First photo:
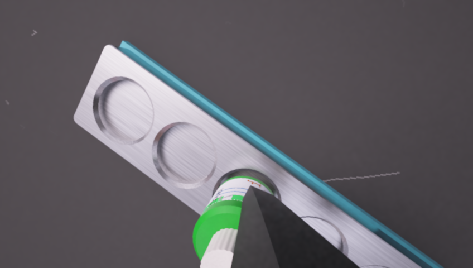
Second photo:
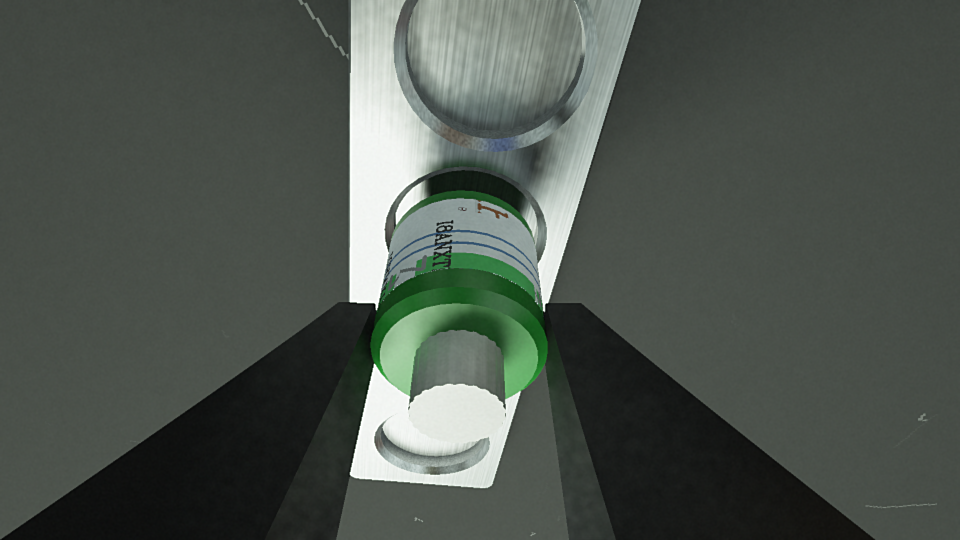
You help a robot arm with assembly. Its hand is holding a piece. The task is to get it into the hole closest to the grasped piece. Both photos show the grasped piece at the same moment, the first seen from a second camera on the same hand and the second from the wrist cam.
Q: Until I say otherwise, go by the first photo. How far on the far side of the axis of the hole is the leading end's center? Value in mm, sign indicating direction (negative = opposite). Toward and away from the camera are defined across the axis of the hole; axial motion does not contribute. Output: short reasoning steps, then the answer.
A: The first photo: leading end at (245, 203), hole at (245, 201)
The second photo: leading end at (463, 247), hole at (465, 238)
Let g be the gap along the axis, d the offset away from the first photo's camera, and s the offset to the right in the first photo
s ≈ 0.1 mm
In the first photo it looks 1.1 mm out along the axis: 0.49 g + 0.87 d = 1.1
In the second photo it looks 1.9 mm out along the axis: 0.59 g - 0.18 d - 0.79 s = 1.9
Solving: g = 3.2 mm, d = -0.5 mm
Answer: -0.5

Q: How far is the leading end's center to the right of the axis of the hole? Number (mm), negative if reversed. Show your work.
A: Leading end at (245, 203), hole at (245, 201)
Gap along the axis ≈ 3.2 mm
Pushed straight in, it lands at (246, 201)
Its miss has a component of 0.1 px to the right
Scale that way ≈ 1.83 px/mm
Offset = 0.1 / 1.83 = 0.1 mm
Answer: 0.1
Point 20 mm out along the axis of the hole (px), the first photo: (239, 222)
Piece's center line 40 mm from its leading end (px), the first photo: (228, 256)
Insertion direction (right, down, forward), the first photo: [0.19, -0.20, 0.96]
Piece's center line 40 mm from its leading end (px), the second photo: (458, 382)
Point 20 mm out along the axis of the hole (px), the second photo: (463, 294)
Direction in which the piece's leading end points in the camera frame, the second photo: [0.00, -0.64, 0.77]
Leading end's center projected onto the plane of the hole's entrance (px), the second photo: (463, 239)
